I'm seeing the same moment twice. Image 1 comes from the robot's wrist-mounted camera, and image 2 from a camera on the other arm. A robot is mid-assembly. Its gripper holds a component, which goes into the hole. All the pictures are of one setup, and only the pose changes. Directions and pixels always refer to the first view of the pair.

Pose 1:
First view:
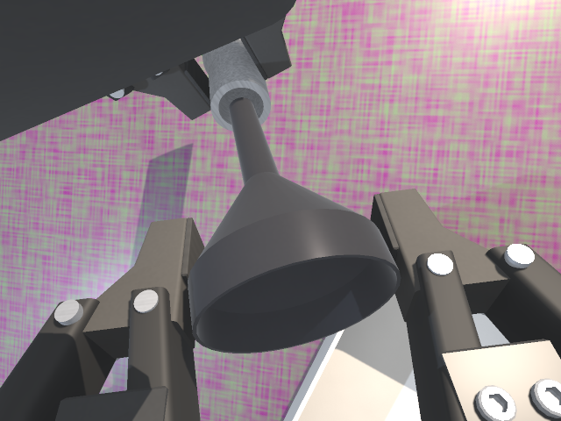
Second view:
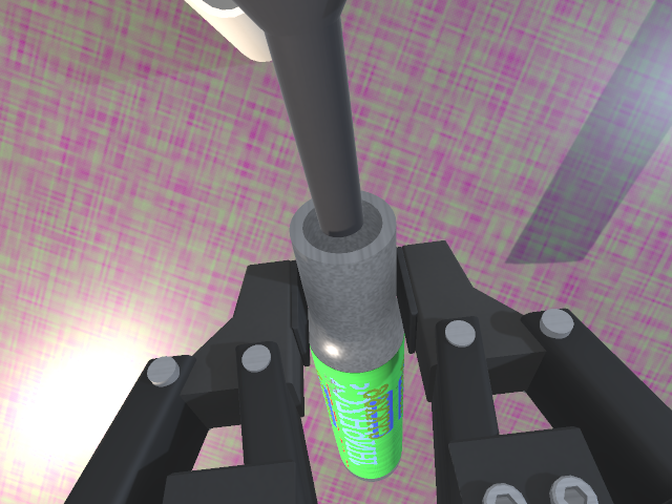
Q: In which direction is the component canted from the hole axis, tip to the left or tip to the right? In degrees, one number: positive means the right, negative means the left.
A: -4.5
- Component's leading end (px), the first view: (241, 108)
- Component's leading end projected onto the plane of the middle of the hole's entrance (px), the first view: (241, 107)
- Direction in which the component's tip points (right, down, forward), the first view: [-0.24, -0.77, 0.59]

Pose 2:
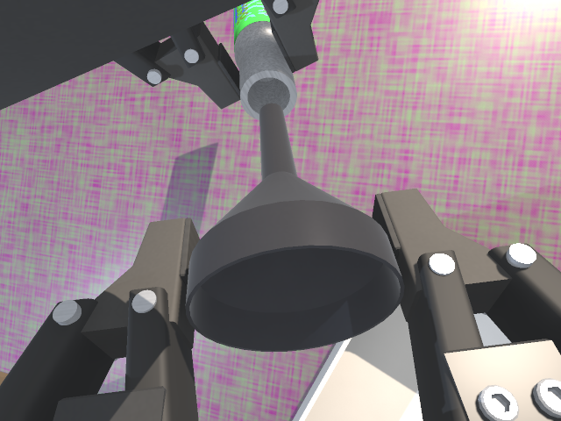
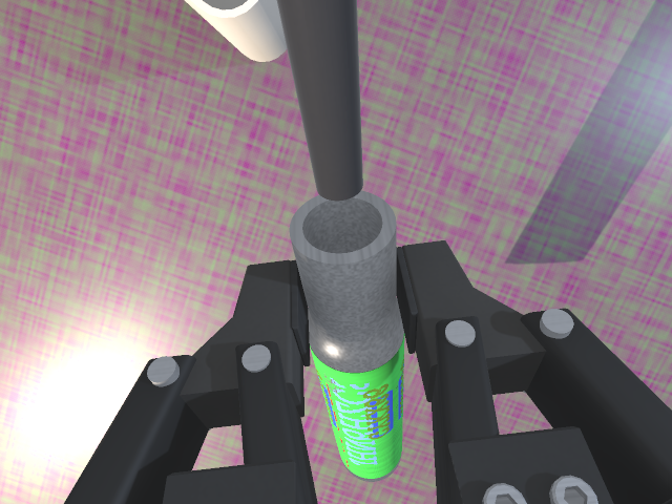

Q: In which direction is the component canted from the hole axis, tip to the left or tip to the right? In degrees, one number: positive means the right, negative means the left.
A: 0.0
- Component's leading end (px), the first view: (271, 113)
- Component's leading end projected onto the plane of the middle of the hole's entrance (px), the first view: (269, 101)
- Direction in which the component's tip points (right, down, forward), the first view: [-0.09, -0.74, 0.66]

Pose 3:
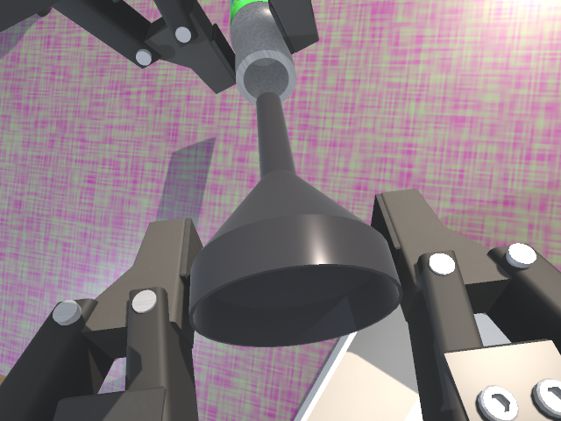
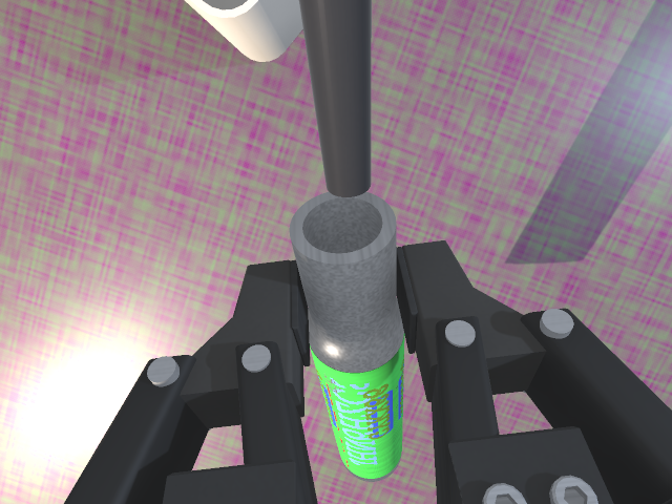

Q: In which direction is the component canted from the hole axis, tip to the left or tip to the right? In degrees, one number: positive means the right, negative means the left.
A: -0.4
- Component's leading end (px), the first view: (268, 102)
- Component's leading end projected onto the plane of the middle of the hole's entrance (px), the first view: (267, 94)
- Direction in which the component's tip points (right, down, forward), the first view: [-0.10, -0.80, 0.59]
